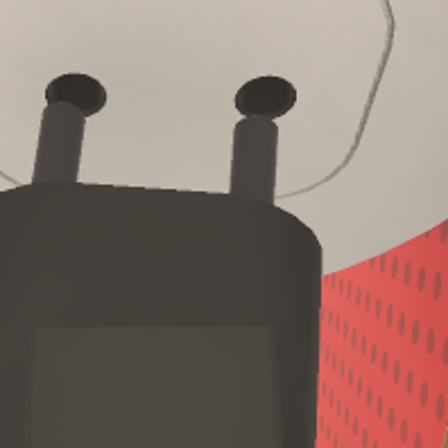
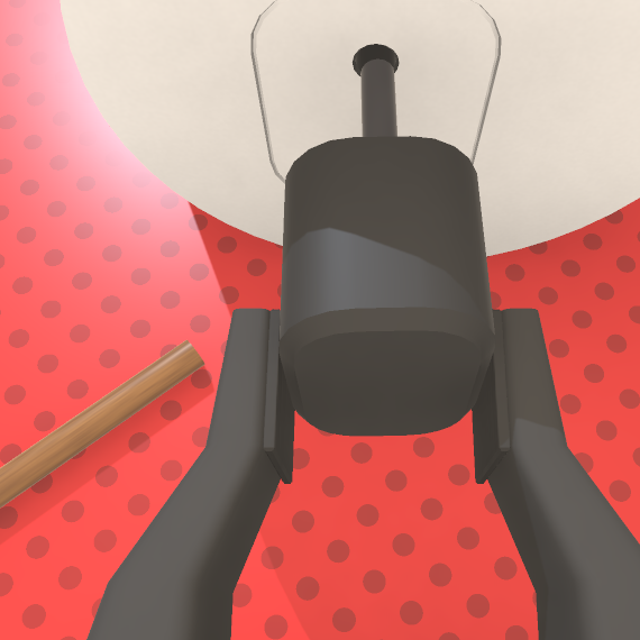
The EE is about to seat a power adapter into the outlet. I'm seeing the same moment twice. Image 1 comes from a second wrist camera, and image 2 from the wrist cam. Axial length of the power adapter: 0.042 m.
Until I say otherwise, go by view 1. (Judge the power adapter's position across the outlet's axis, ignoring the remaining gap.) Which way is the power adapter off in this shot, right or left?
It's off to the left.
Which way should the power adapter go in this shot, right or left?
It should go right.
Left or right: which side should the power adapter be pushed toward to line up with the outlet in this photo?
right
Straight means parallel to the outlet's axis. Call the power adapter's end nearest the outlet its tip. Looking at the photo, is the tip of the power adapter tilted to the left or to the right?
To the right.
